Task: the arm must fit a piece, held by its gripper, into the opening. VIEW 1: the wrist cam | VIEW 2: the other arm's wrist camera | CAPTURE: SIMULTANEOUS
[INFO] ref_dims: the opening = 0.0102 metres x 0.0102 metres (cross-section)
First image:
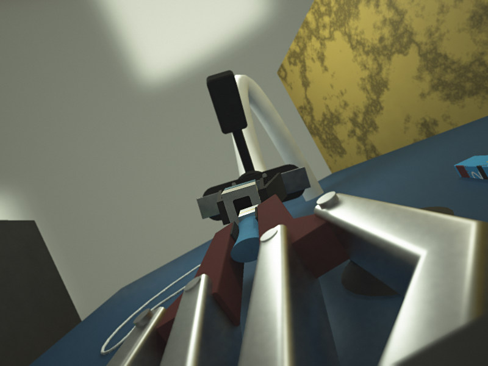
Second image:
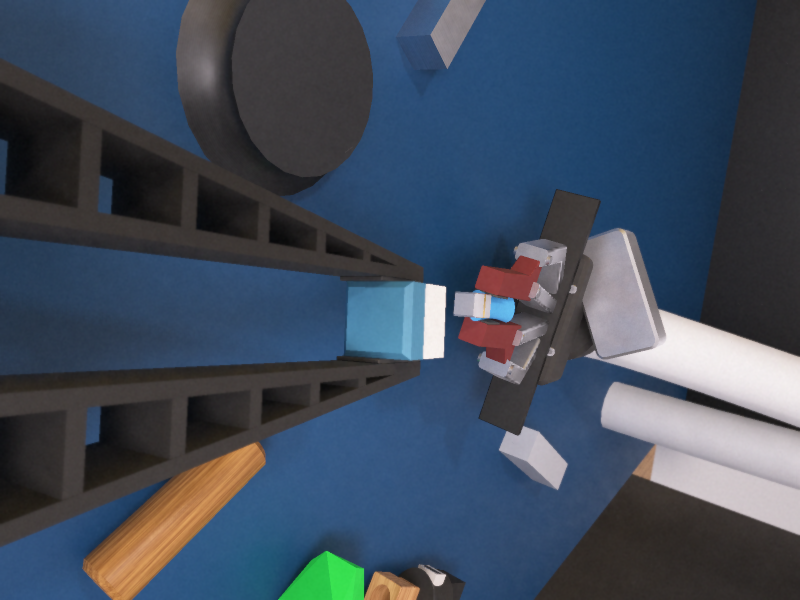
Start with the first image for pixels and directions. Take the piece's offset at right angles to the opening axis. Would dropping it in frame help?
Yes
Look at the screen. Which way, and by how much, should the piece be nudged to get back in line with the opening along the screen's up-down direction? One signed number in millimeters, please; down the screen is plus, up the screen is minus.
+4.0 mm
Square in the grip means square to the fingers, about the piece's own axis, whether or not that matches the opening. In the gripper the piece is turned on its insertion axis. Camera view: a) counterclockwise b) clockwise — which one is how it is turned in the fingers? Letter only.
b
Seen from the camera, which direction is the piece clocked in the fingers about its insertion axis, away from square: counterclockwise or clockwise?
clockwise
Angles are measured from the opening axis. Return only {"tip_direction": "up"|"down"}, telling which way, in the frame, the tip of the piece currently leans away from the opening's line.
{"tip_direction": "down"}
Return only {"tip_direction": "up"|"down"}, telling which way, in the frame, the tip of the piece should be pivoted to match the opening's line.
{"tip_direction": "up"}
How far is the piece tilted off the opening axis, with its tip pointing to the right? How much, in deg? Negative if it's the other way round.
1
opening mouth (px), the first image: [243, 206]
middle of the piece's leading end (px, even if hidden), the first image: [252, 215]
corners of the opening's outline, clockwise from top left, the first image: [232, 200], [249, 195], [254, 211], [237, 216]
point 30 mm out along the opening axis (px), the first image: [240, 220]
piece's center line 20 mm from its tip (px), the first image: [251, 227]
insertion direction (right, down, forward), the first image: [0.04, -0.13, 0.99]
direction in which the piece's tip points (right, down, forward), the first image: [0.05, -0.09, 0.99]
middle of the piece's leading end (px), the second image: [464, 304]
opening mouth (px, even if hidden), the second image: [413, 320]
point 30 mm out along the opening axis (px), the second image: [450, 322]
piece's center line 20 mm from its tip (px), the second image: [484, 306]
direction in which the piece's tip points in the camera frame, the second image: [-0.49, -0.04, -0.87]
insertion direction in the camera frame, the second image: [-0.45, -0.05, -0.89]
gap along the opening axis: 37.1 mm
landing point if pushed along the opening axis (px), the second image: [420, 299]
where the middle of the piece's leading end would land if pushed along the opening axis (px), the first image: [253, 199]
